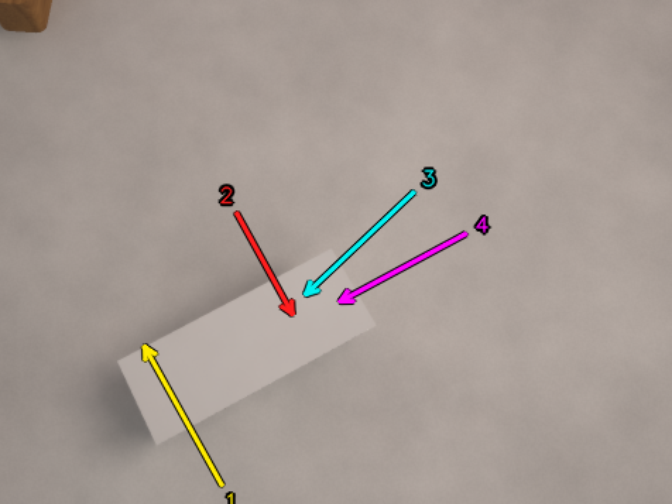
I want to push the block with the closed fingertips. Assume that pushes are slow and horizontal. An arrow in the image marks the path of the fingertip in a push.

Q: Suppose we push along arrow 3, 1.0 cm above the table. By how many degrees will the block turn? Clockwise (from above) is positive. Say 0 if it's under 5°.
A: 0
